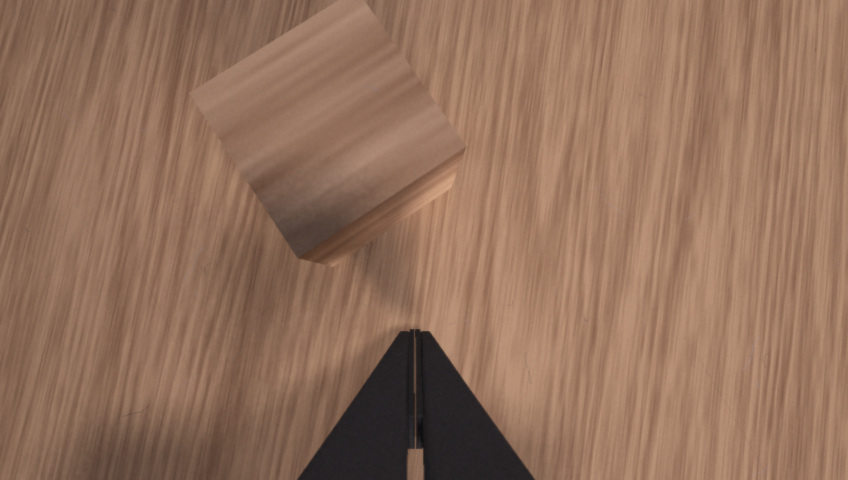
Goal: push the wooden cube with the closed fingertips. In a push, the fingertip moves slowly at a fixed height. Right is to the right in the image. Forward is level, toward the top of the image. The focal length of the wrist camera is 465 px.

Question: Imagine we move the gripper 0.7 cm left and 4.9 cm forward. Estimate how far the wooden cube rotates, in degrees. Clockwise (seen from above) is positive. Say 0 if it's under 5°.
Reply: -16

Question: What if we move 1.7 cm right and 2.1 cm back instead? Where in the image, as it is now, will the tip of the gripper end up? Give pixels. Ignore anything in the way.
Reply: [473, 415]
